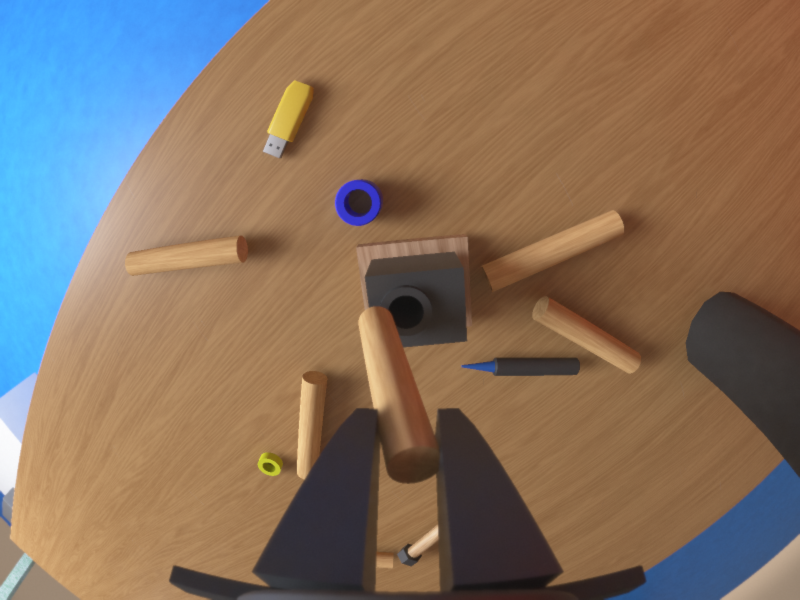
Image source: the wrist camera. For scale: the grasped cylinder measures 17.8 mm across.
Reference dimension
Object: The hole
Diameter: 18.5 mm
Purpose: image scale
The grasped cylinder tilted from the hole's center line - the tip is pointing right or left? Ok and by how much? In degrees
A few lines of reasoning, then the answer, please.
Tip at (375, 322)
50 mm back along its center line: (391, 379)
If it were straight, that would be at (366, 370)
The difference has a component of 25.6 px right
At about 2.52 px/mm, that's 25.6 / 2.52 = 10.2 mm
Its tail end leans asin(10.2 / 50) = 12° that way, so its tip points left
=> left, 12°

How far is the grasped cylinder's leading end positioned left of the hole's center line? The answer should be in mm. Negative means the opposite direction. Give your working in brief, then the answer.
Tip at (375, 322), hole at (405, 312)
Gap along the axis ≈ 3.0 mm
Pushed straight in, it lands at (376, 319)
Its miss has a component of 28.7 px left
Scale that way ≈ 1.94 px/mm
Offset = 28.7 / 1.94 = 14.8 mm
=> 14.8

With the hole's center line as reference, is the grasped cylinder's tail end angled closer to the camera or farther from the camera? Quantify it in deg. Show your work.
If it were straight, the grasped cylinder would be seen about 23° from end-on
It's seen about 28° from end-on
Its tail end leans 28 - 23 = 5° farther from the camera, so its tip points closer to the camera
=> farther, 5°

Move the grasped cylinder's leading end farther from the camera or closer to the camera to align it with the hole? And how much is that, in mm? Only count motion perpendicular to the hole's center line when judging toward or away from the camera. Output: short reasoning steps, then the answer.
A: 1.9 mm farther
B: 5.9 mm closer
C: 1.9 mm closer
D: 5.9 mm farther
Tip at (375, 322), hole at (405, 312)
Gap along the axis ≈ 3.0 mm
Pushed straight in, it lands at (376, 319)
Its miss has a component of 10.7 px farther from the camera
Scale that way ≈ 1.8 px/mm
Offset = 10.7 / 1.8 = 5.9 mm
=> B
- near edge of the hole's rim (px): (408, 295)
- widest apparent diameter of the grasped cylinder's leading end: 35 px
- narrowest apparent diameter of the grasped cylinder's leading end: 30 px
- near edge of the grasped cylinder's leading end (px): (377, 306)
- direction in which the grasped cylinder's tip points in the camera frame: [-0.19, -0.41, 0.89]
